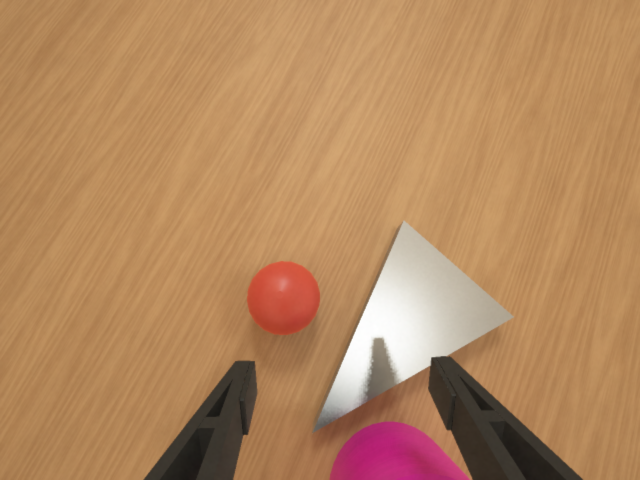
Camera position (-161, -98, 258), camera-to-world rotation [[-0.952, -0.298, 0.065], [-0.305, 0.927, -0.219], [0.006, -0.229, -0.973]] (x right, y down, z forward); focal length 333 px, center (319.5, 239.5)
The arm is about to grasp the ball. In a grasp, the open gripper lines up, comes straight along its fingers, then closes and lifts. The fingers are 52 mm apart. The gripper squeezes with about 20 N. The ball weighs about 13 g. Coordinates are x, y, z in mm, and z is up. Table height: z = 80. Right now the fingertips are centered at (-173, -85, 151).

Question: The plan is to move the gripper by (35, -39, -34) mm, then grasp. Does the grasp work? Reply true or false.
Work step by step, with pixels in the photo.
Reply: Open fingertips: (225, 244) and (345, 242)
Their height above the table: 37 mm
Way in: clear.
Between the pads: nothing. They close 7 mm to the side of it.
Answer: false
